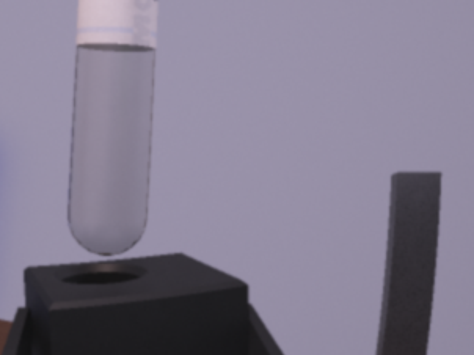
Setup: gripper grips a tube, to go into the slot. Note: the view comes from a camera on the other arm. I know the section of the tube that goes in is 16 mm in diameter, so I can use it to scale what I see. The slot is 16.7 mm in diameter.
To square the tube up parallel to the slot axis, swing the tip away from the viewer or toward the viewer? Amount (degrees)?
toward, 1.0 deg
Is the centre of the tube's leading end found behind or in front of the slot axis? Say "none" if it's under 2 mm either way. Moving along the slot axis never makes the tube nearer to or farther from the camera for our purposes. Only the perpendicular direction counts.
in front
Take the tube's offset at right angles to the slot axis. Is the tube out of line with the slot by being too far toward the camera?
Yes
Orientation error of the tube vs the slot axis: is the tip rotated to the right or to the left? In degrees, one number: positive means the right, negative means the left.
-5.4
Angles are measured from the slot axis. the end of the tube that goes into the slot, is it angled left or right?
left
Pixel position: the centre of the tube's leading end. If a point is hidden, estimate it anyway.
(105, 254)
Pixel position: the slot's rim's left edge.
(60, 274)
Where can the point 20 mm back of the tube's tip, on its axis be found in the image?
(110, 155)
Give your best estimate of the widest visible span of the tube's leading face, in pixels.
16 px
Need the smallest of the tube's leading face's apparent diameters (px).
3 px
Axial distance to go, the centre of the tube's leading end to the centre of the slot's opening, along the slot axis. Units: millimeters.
5.1 mm
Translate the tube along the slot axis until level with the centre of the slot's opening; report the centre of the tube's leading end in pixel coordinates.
(106, 278)
